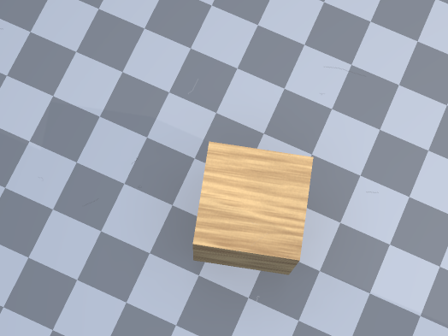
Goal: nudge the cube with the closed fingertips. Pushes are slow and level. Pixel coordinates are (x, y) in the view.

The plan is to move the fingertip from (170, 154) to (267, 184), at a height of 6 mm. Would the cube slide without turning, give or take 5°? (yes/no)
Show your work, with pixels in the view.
In the view, it goes mostly right.
The center of mass is at (250, 211). Projected to the push's height, it's at (248, 218).
The push's line passes above the center of mass.
Pushing right, above the center of mass, turns it clockwise.
Answer: no
